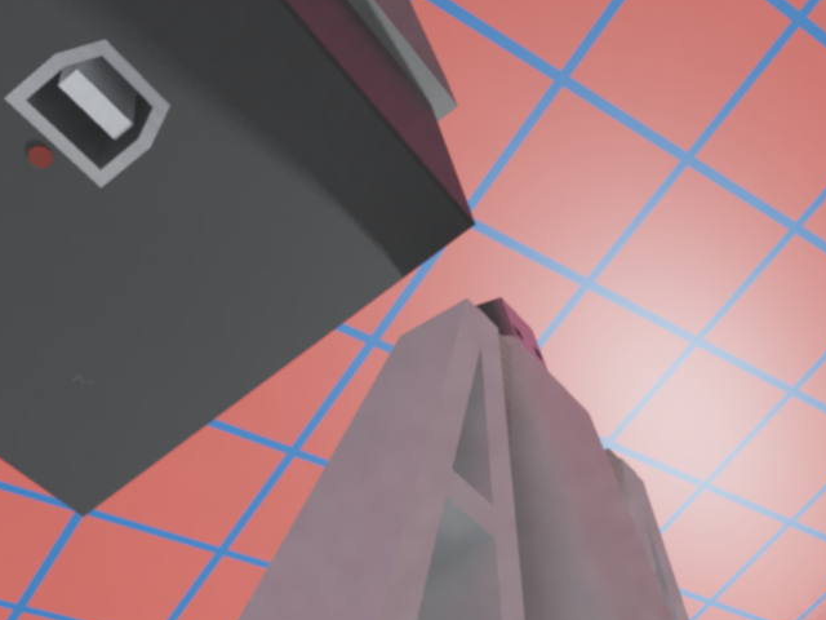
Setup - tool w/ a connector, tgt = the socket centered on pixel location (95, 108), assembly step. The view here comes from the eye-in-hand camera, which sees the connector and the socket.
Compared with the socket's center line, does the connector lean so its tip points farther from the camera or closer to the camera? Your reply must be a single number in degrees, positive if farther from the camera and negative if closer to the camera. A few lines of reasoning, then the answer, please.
If it were straight, the connector would be seen about 34° from end-on
It's seen about 36° from end-on
Its tail end leans 36 - 34 = 2° farther from the camera, so its tip points closer to the camera
So: -2

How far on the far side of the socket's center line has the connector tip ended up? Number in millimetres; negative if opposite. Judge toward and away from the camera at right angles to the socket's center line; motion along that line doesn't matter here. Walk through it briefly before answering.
Tip at (488, 332), socket at (95, 108)
Gap along the axis ≈ 1.3 mm
Pushed straight in, it lands at (486, 326)
Its miss has a component of 258.1 px farther from the camera
Scale that way ≈ 9.5 px/mm
Offset = 258.1 / 9.5 = 27.2 mm
So: +27.2

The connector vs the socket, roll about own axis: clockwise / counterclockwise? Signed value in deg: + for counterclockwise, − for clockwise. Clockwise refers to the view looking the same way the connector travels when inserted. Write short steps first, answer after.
Across its tip, its midline runs from (461, 353) to (516, 312)
Matched to the socket, that would run from (461, 352) to (517, 312)
So it's rolled about 2° counterclockwise
So: +2

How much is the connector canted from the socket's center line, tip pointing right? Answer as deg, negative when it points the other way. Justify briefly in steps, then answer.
Tip at (488, 332)
30 mm back along its center line: (554, 528)
If it were straight, that would be at (552, 518)
The difference has a component of 2.7 px right
At about 11.54 px/mm, that's 2.7 / 11.54 = 0.2 mm
Its tail end leans asin(0.2 / 30) = 0° that way
So: 0

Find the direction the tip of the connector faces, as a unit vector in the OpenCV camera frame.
[-0.21, -0.64, 0.74]

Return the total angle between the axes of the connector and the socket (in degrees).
2°
